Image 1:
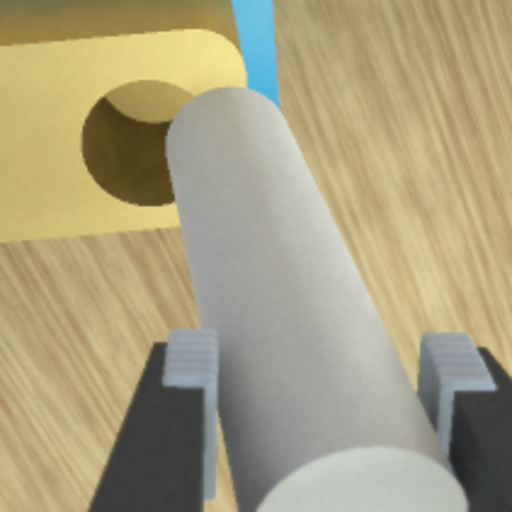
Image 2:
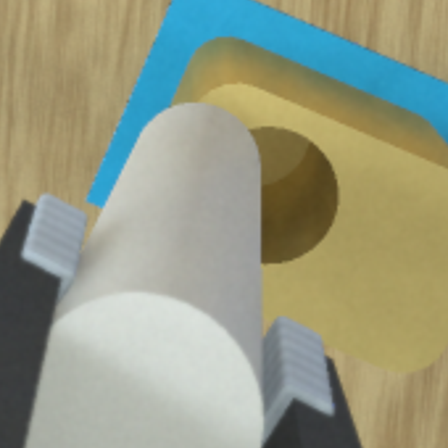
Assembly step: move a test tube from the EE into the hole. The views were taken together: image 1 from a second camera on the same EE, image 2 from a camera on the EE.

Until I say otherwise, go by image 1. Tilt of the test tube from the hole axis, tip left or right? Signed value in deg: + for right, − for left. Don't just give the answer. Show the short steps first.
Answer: Tip at (227, 143)
50 mm back along its center line: (267, 263)
If it were straight, that would be at (241, 257)
The difference has a component of 26.3 px right
At about 6.07 px/mm, that's 26.3 / 6.07 = 4.3 mm
Its tail end leans asin(4.3 / 50) = 5° that way, so its tip points left
Final answer: -5

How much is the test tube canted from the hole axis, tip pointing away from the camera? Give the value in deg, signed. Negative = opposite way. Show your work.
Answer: Tip at (227, 143)
50 mm back along its center line: (267, 263)
If it were straight, that would be at (241, 257)
The difference has a component of 7.4 px farther from the camera
At about 5.36 px/mm, that's 7.4 / 5.36 = 1.4 mm
Its tail end leans asin(1.4 / 50) = 2° that way, so its tip points closer to the camera
Final answer: -2
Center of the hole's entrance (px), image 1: (149, 145)
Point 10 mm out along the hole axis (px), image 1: (148, 163)
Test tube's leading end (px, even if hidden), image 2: (196, 165)
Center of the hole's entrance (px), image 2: (268, 195)
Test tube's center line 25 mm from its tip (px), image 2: (188, 197)
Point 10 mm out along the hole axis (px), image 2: (272, 212)
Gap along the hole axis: 2.1 mm
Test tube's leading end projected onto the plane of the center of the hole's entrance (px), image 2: (196, 162)
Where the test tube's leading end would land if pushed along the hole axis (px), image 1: (226, 139)

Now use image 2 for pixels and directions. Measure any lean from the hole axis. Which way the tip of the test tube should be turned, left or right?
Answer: It should be turned to the left.

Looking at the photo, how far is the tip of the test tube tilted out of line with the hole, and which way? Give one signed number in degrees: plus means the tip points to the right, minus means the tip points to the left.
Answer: 3°
